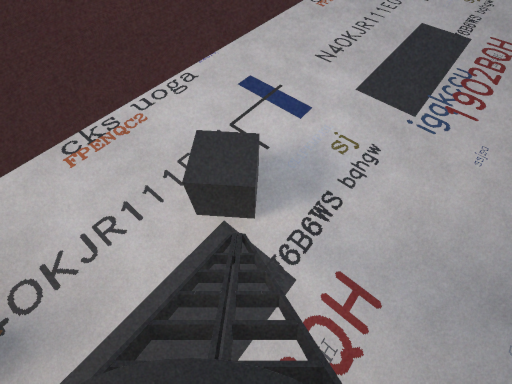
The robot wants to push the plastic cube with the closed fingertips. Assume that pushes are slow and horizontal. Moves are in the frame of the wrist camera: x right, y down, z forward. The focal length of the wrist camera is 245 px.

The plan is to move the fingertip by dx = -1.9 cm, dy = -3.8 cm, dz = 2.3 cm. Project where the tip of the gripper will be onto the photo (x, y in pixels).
(213, 176)

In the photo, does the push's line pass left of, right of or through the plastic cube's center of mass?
Left of it

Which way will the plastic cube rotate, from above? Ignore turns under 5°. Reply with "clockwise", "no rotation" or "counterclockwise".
clockwise

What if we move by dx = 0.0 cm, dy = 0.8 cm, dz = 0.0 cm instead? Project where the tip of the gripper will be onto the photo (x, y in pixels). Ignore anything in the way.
(237, 249)

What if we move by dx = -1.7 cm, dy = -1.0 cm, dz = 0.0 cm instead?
(209, 220)

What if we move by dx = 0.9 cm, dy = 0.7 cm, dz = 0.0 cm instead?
(252, 248)

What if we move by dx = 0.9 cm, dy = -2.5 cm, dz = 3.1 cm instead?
(253, 194)

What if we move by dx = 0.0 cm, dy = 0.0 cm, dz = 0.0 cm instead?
(238, 236)

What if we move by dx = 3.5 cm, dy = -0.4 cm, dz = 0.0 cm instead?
(296, 230)
